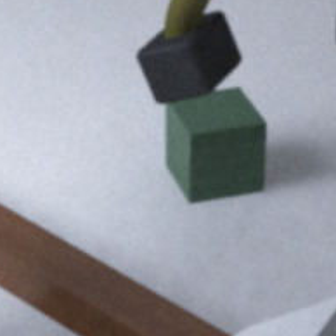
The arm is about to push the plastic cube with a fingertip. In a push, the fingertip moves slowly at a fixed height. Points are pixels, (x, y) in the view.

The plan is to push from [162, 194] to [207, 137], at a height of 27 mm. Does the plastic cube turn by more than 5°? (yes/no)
yes
